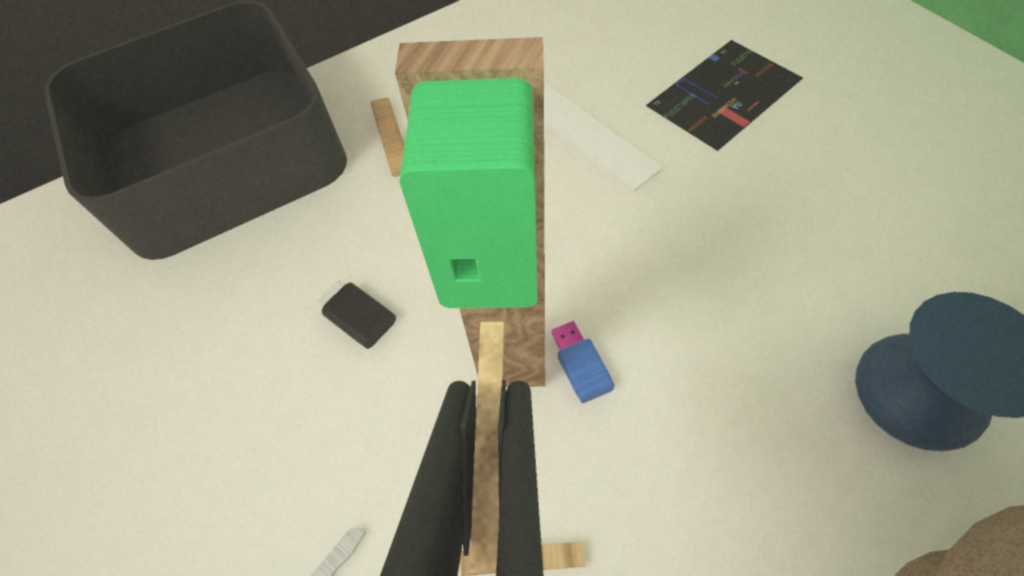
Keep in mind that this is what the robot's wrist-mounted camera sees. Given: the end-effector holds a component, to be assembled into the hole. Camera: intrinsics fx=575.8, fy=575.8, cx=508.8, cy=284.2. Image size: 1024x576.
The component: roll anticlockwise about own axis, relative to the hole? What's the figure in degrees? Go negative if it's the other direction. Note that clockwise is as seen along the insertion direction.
-2
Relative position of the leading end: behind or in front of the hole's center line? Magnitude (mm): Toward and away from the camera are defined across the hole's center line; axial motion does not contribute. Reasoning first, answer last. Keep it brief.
Leading end at x=492, y=329, hole at x=465, y=270
Gap along the axis ≈ 14.3 mm
Pushed straight in, it lands at x=494, y=274
Its miss has a component of 2.8 px away from the viewer
Scale that way ≈ 2.24 px/mm
Offset = 2.8 / 2.24 = 1.2 mm
So: 1.2 mm behind
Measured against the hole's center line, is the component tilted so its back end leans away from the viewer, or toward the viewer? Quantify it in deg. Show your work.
If it were straight, the component would be seen about 64° from end-on
It's seen about 69° from end-on
Its back end leans 69 - 64 = 5° away from the viewer, so its leading end points toward the viewer
So: 5 degrees away
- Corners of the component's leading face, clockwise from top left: x=480, y=321, x=503, y=322, x=504, y=336, x=482, y=336
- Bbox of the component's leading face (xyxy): [480, 321, 504, 336]
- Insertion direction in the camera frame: [0.01, -0.86, 0.51]
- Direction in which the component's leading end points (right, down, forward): [0.02, -0.90, 0.44]
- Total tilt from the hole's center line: 5 degrees
